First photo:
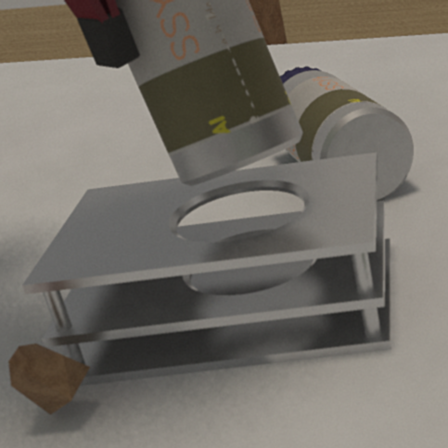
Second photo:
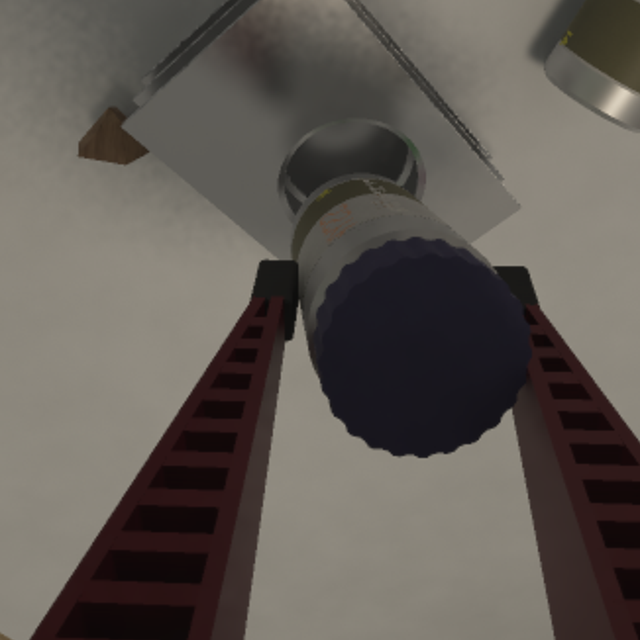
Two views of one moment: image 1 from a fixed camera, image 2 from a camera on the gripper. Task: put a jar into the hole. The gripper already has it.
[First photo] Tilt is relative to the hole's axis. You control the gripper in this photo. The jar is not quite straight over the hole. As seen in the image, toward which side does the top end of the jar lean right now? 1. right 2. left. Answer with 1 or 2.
2

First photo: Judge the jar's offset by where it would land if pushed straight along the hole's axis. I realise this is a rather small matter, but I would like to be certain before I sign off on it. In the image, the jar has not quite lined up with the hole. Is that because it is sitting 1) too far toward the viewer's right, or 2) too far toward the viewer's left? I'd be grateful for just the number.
1

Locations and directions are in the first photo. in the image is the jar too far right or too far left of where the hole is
too far right

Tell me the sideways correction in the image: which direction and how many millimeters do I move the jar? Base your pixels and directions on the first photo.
Left, 5.1 mm

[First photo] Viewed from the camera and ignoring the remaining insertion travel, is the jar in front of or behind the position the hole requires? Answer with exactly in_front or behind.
in_front

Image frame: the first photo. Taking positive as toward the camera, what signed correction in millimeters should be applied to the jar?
-6.7 mm

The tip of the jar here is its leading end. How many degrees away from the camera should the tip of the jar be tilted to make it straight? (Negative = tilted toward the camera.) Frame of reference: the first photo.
18°
